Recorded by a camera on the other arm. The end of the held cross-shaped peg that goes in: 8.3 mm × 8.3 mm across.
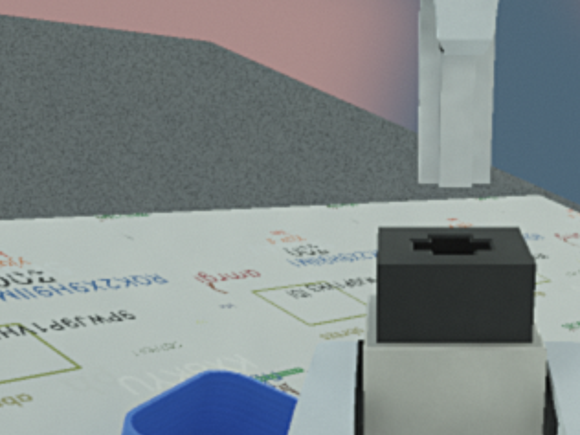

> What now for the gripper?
It's lined up and straight, so push it straight in.
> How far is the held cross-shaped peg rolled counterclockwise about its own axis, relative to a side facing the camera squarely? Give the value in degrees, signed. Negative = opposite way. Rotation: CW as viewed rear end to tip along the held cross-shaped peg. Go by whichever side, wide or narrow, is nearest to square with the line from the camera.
3
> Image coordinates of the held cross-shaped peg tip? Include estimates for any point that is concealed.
[453, 180]
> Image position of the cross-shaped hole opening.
[452, 244]
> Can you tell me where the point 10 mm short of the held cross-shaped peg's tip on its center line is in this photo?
[455, 93]
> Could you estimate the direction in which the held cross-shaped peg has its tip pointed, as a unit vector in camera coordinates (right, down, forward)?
[0.00, 0.93, 0.37]
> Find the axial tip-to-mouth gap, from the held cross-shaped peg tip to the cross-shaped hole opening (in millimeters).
7.8 mm
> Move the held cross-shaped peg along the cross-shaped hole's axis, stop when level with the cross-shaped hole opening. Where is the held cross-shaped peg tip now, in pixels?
[452, 244]
